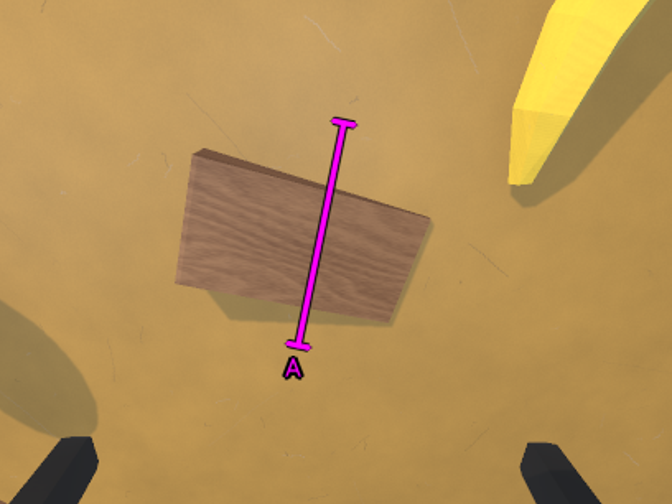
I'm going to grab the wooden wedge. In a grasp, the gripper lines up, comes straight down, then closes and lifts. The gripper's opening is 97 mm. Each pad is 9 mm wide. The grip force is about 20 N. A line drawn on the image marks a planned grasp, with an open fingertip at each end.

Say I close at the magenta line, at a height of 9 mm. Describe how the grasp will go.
It's held firmly, and lifts cleanly.
